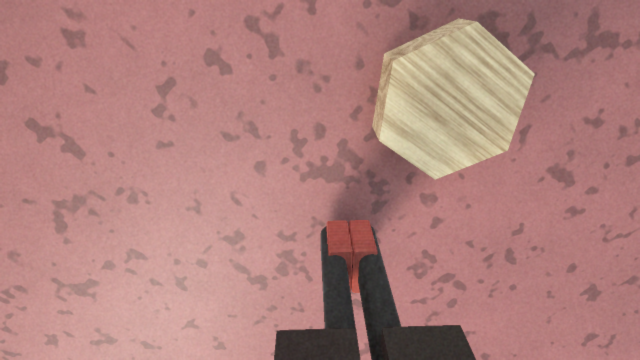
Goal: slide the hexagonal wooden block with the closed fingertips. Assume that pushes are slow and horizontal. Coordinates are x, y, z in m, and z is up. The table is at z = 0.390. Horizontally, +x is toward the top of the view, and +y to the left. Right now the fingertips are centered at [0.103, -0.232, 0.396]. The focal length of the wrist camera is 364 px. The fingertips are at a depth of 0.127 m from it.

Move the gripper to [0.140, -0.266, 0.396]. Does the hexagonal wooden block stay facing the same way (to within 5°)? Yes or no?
No

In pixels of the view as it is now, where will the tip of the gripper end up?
[463, 138]
